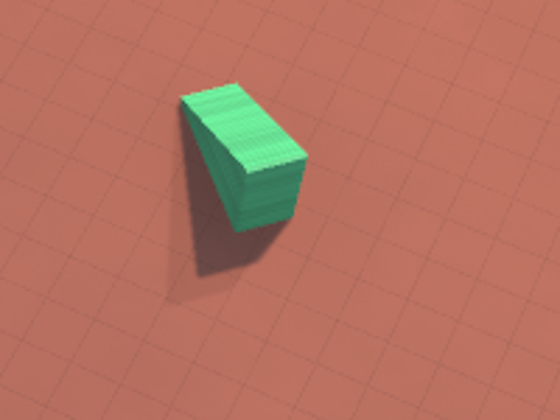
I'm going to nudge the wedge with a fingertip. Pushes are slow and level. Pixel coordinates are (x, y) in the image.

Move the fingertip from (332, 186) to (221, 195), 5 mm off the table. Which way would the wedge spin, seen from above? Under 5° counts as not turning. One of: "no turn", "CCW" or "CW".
CW
